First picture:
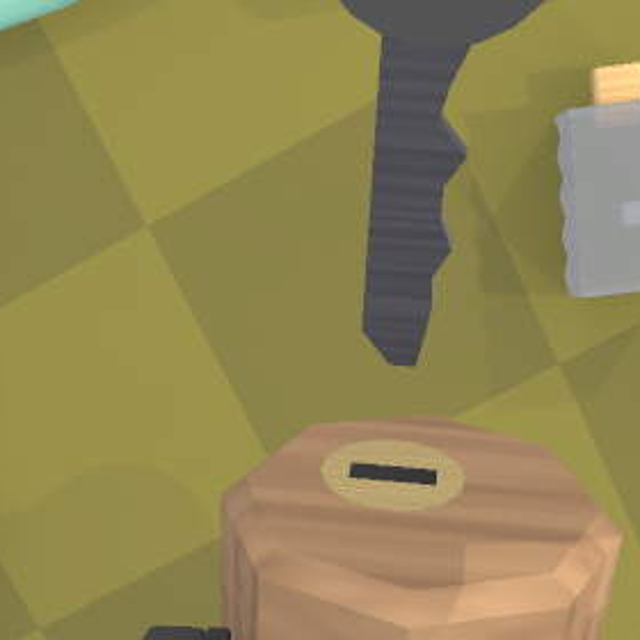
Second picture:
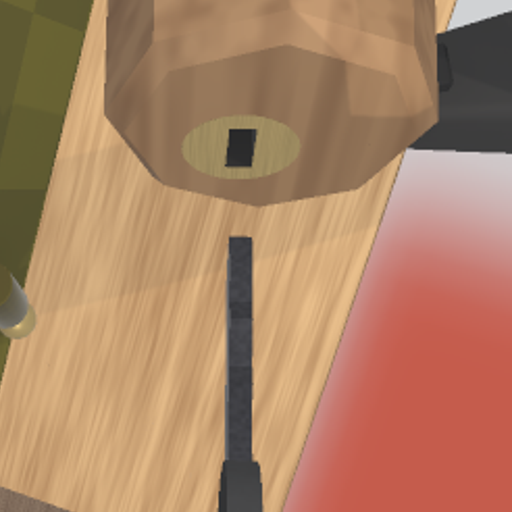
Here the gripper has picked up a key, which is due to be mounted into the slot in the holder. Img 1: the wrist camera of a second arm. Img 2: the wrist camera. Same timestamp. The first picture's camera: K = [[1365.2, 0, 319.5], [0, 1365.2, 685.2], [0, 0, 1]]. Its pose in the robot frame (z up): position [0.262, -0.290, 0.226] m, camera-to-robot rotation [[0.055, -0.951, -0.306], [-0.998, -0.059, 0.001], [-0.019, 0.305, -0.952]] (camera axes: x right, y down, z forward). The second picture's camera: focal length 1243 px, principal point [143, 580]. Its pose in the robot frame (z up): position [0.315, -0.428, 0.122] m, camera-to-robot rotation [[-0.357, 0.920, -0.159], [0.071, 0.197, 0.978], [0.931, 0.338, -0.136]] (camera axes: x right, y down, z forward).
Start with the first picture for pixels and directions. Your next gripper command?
It's lined up and straight, so slide it straight in.
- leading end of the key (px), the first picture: [403, 359]
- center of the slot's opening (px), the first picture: [393, 473]
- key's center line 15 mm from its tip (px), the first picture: [418, 192]
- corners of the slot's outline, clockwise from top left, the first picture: [351, 462], [437, 470], [436, 486], [348, 477]
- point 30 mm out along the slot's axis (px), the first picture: [421, 150]
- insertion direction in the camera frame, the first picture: [-0.05, 0.79, 0.61]
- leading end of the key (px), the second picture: [240, 241]
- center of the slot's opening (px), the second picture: [240, 148]
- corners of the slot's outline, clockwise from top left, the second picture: [229, 128], [257, 128], [251, 167], [224, 167]
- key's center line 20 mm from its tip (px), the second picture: [238, 408]
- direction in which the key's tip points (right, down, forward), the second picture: [0.02, -0.98, 0.20]
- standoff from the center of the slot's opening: 11.6 mm
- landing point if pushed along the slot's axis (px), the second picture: [240, 148]
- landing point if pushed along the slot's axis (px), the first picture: [393, 473]
